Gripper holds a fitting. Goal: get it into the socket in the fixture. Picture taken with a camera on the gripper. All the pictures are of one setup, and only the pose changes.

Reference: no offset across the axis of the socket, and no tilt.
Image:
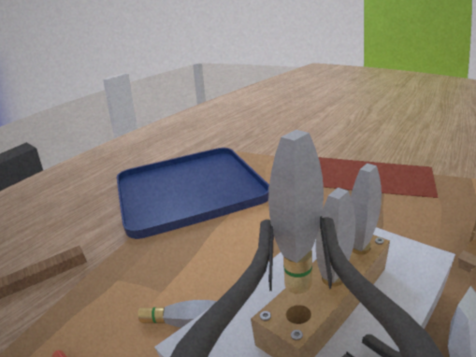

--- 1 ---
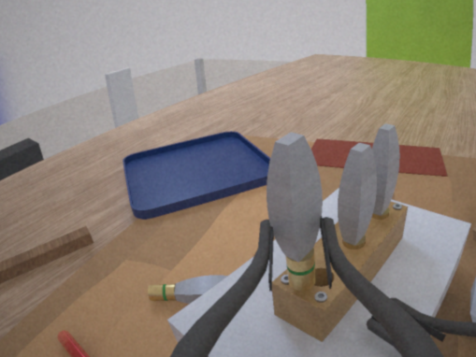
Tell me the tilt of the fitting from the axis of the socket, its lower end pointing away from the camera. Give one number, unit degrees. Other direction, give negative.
3
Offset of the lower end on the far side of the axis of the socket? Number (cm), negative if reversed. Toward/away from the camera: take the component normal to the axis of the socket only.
-0.55
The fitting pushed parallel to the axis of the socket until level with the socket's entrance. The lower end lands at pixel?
[302, 285]
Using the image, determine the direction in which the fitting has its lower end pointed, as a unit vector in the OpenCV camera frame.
[0.09, 0.89, 0.44]

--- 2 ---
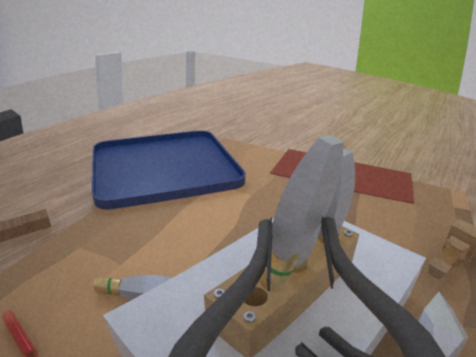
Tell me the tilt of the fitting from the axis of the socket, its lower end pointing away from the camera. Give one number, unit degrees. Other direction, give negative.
0
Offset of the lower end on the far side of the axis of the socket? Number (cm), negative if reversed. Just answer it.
0.06
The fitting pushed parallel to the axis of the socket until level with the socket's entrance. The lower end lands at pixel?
[270, 296]
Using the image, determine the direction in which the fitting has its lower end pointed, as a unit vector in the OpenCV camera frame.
[-0.30, 0.88, 0.37]

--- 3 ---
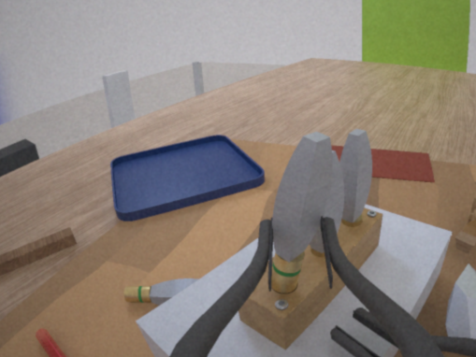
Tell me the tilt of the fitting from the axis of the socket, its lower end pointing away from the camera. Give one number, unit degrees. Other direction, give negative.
1
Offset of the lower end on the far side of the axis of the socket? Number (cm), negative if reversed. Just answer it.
-0.34
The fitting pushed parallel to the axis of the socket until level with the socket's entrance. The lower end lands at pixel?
[283, 289]
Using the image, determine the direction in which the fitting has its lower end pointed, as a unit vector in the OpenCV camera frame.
[-0.16, 0.91, 0.38]

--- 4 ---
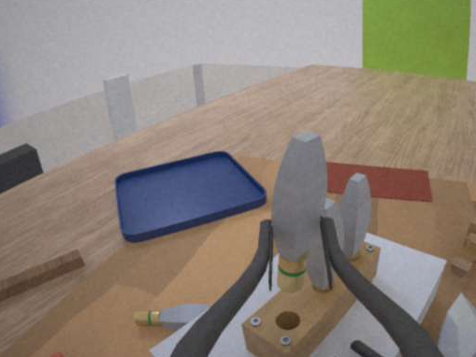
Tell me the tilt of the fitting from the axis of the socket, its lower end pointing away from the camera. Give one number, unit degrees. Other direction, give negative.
1
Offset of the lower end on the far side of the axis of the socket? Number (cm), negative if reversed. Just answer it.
-0.01
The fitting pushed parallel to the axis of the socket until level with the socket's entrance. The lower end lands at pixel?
[291, 320]
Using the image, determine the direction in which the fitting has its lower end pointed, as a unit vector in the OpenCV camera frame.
[-0.06, 0.91, 0.40]

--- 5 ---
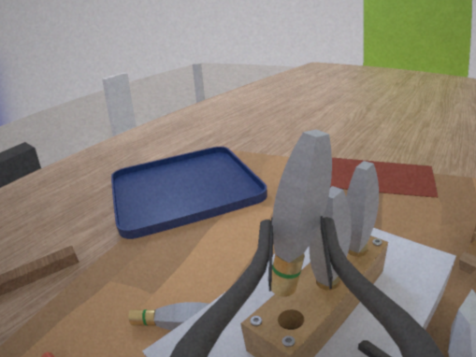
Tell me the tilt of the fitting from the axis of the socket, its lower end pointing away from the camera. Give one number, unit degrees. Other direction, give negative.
-4
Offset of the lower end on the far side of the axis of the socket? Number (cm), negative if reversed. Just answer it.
0.47
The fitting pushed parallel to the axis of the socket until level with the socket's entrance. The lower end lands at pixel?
[283, 312]
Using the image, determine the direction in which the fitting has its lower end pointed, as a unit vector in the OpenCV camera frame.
[-0.16, 0.94, 0.31]
